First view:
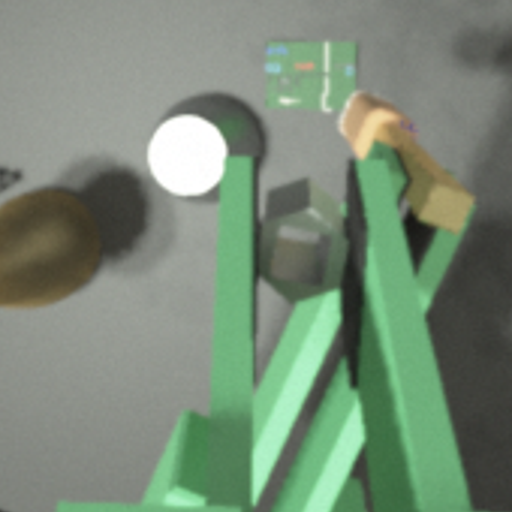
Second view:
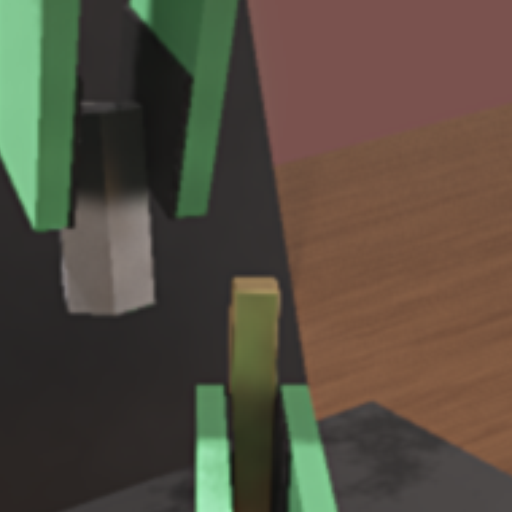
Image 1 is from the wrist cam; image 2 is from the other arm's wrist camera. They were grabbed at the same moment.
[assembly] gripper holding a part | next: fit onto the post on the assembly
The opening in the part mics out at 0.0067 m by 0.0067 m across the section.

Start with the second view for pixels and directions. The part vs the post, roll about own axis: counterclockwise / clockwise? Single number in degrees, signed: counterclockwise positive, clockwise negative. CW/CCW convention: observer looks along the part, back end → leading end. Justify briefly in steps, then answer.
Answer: Across its leading end, its midline runs from (67, 306) to (150, 297)
Matched to the post, that would run from (67, 303) to (151, 300)
So it's rolled about 12° counterclockwise
So: 12

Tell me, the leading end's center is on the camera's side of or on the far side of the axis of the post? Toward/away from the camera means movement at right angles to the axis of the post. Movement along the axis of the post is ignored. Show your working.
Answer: The second view: leading end at (109, 302), post at (254, 283)
The first view: leading end at (299, 217), post at (447, 208)
Let g be the gap along the axis, d the offset away from the second view's camera, and s the offset to the right in the second view
s ≈ -19.8 mm
In the second view it looks -2.8 mm out along the axis: 0.96 g + 0.29 d + 0.02 s = -2.8
In the first view it looks -17.3 mm across the axis (right is positive): 0.9 d + 0.43 s = -17.3
Solving: g = 0.4 mm, d = -9.8 mm
So: camera's side

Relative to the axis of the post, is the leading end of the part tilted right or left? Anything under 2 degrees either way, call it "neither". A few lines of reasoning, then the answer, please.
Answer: Leading end at (109, 302)
20 mm back along its center line: (97, 150)
If it were straight, that would be at (105, 150)
The difference has a component of 8.2 px left
At about 7.99 px/mm, that's 8.2 / 7.99 = 1.0 mm
Its back end leans asin(1.0 / 20) = 3° that way, so its leading end points right
So: right

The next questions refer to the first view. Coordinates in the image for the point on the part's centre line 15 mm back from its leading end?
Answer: (300, 239)

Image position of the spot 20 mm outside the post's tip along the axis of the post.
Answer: (475, 240)

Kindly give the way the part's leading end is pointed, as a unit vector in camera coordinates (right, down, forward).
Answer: [0.07, -0.07, 1.00]

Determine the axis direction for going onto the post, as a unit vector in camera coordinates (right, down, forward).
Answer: [0.03, -0.09, 1.00]

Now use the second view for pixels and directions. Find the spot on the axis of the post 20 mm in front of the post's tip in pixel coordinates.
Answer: (258, 140)

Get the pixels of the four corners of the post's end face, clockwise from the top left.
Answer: (234, 277), (273, 278), (276, 289), (235, 289)

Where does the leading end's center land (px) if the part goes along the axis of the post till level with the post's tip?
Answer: (109, 305)

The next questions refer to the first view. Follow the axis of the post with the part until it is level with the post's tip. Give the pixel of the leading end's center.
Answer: (299, 217)

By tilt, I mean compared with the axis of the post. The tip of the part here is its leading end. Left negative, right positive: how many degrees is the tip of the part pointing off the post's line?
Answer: 3°
